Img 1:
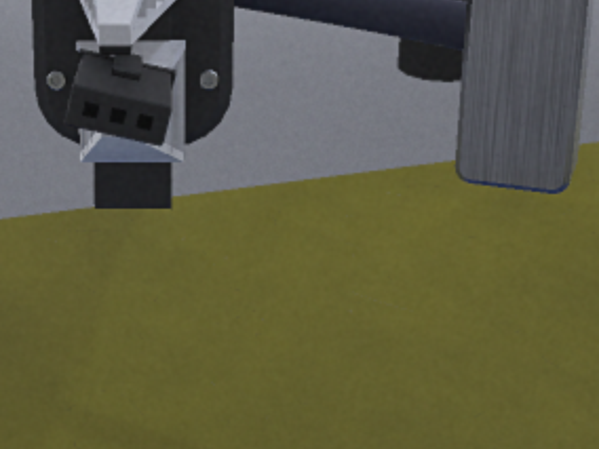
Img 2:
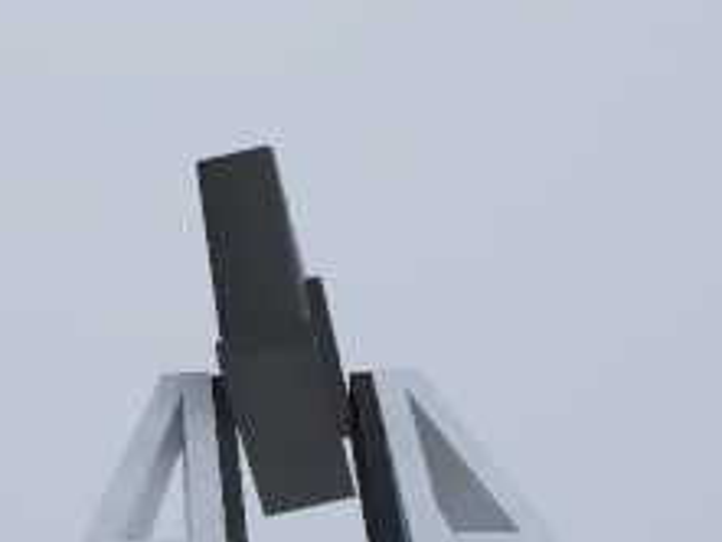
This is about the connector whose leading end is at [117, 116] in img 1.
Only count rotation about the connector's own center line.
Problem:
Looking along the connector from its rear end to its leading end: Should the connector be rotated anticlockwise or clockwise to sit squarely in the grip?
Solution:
Clockwise
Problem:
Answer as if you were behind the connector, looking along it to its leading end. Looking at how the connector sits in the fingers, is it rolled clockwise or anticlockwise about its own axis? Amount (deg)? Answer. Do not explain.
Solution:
13 deg anticlockwise
